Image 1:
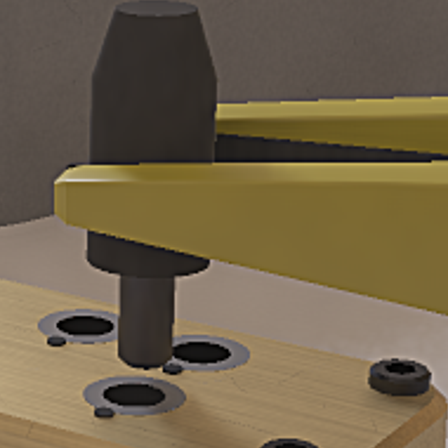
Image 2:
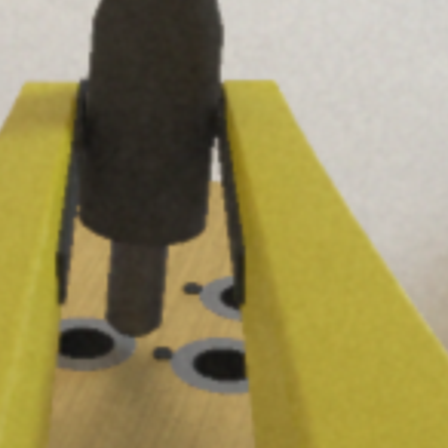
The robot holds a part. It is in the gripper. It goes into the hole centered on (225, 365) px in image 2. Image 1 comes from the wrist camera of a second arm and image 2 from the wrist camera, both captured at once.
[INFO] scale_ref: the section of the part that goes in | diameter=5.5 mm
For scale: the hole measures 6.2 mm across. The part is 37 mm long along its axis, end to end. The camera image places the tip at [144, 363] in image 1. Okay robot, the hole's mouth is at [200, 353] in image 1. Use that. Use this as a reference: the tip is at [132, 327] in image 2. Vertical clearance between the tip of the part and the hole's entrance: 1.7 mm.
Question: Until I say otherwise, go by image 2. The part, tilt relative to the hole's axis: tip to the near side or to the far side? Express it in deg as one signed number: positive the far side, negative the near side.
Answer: -0.2
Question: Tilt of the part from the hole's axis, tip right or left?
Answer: Left
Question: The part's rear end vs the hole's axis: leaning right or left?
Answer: Right
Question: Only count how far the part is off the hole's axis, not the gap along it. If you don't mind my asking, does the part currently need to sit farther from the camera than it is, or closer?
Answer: closer
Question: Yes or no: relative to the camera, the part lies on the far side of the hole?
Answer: Yes
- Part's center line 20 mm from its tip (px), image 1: [150, 173]
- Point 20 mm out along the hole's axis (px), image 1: [205, 170]
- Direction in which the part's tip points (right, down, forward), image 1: [0.03, 0.96, 0.27]
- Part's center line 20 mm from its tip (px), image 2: [149, 126]
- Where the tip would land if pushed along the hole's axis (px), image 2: [132, 343]
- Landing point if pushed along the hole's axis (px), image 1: [144, 378]
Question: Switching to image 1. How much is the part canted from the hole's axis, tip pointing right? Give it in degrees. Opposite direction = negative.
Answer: -0.6
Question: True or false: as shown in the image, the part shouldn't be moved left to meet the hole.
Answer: True
